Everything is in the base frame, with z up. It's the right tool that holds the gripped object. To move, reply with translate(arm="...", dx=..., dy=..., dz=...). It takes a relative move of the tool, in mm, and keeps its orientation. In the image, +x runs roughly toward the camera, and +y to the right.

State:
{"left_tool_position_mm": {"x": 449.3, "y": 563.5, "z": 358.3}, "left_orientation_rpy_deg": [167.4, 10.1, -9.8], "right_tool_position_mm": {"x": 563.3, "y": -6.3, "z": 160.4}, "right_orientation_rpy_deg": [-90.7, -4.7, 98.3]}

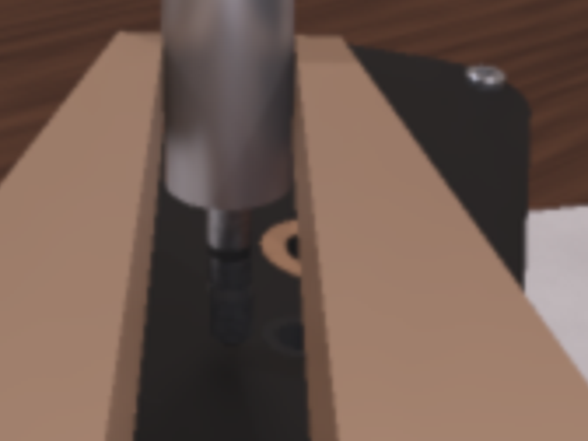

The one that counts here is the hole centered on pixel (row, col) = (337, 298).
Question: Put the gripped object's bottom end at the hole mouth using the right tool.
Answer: translate(arm="right", dx=-4.0, dy=5.2, dz=-1.4)

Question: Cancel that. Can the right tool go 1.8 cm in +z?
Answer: translate(arm="right", dx=0.0, dy=0.0, dz=18.0)
